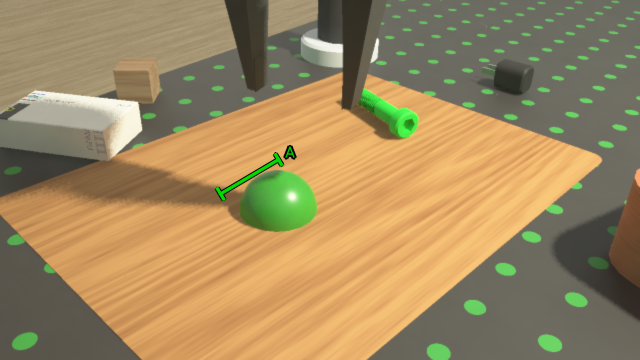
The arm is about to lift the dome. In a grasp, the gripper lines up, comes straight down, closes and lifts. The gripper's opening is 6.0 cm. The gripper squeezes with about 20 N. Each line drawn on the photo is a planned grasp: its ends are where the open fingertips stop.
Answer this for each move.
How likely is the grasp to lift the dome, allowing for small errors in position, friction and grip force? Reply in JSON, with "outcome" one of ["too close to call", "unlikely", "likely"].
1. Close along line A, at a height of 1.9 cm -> {"outcome": "unlikely"}
